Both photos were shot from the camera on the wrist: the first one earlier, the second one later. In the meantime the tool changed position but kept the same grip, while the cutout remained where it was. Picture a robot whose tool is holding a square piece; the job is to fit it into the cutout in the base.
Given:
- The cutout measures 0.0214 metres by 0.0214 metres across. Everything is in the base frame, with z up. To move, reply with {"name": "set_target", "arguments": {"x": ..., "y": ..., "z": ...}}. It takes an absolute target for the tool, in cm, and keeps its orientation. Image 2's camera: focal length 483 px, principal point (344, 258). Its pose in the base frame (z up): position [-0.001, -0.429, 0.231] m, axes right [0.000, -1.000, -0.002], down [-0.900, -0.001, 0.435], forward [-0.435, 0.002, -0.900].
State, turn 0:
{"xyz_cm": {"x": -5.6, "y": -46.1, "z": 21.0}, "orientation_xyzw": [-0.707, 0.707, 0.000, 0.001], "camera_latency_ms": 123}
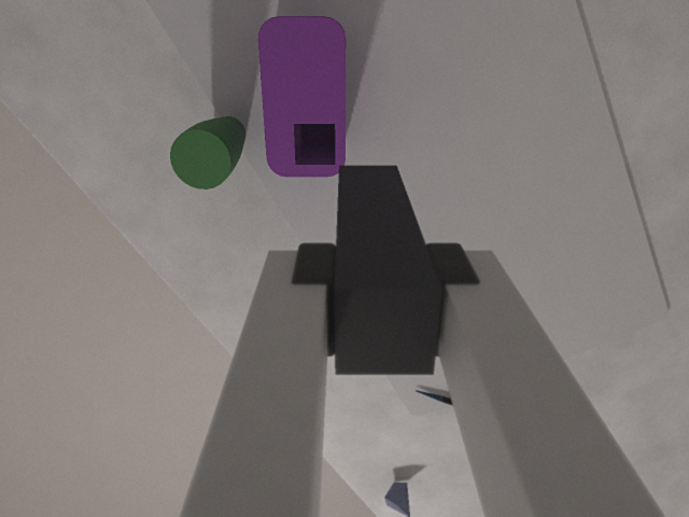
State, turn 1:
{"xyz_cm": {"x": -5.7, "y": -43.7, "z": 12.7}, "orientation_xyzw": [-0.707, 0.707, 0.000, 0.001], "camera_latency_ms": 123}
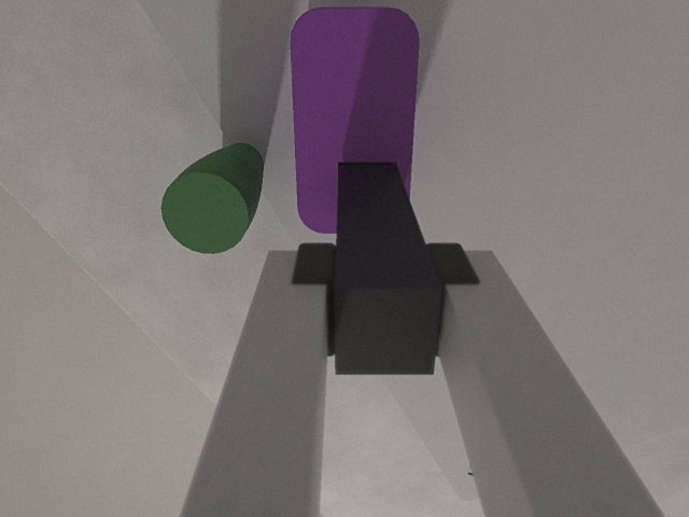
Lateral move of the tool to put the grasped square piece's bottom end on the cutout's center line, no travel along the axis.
{"name": "set_target", "arguments": {"x": -5.7, "y": -43.7, "z": 12.7}}
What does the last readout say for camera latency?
123 ms
